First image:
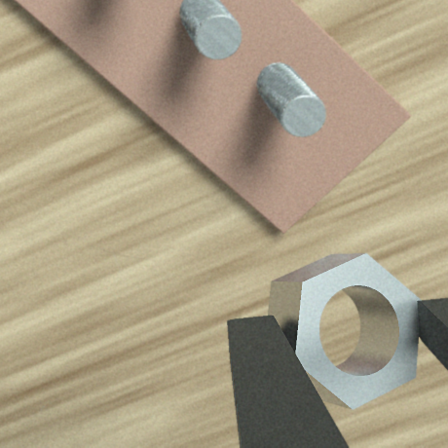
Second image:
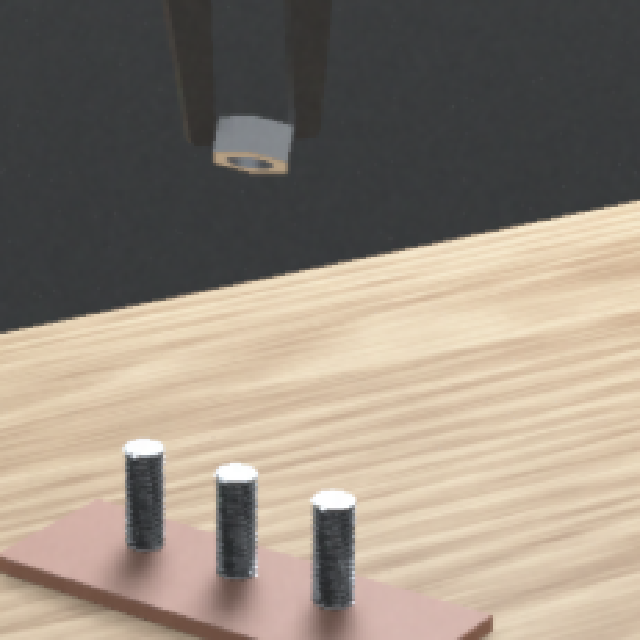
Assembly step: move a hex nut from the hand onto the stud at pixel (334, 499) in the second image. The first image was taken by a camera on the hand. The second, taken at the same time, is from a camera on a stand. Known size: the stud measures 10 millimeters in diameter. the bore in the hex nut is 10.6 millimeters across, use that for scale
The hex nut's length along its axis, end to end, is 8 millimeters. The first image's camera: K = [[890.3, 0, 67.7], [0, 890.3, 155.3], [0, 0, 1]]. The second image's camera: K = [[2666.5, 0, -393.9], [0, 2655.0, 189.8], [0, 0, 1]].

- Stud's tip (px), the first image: x=304, y=116
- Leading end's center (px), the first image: x=323, y=325
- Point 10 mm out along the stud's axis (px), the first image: x=317, y=133
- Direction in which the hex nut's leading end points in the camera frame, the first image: [-0.23, 0.12, 0.97]
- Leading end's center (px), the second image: x=250, y=162
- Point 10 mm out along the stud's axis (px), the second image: x=334, y=459
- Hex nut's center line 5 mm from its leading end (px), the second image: x=253, y=141
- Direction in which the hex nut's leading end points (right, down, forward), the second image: [-0.19, 0.97, -0.18]
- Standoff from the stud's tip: 82.4 mm
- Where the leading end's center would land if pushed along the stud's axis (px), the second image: x=248, y=501
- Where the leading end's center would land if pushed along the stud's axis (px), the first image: x=214, y=115
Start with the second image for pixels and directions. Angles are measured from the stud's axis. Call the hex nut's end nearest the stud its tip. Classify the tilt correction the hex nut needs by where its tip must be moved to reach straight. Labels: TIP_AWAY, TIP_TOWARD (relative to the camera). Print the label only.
TIP_AWAY
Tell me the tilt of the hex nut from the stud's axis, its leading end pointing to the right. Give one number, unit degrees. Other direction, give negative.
-8
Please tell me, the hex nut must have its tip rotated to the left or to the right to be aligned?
To the right.
